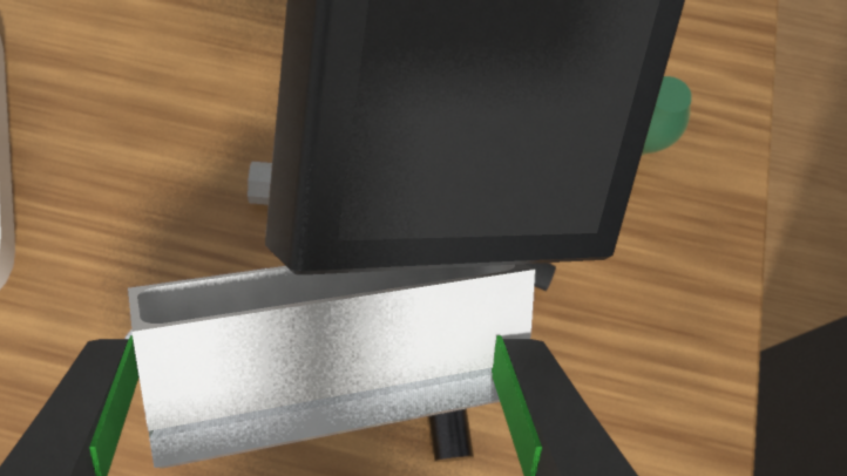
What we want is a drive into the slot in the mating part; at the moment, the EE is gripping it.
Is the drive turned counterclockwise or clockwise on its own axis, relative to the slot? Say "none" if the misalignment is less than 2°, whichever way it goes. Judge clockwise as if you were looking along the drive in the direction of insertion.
counterclockwise
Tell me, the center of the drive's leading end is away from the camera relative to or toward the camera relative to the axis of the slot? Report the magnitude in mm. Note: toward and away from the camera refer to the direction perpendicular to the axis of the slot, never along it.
toward, 3 mm
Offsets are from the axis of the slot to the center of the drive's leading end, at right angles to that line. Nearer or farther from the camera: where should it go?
farther
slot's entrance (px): (329, 279)
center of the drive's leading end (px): (449, 255)
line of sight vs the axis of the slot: 69°
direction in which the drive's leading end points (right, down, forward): [-0.11, 0.92, 0.38]
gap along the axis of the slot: 5 mm
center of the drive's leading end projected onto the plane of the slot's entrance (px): (448, 282)
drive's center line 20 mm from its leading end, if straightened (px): (451, 121)
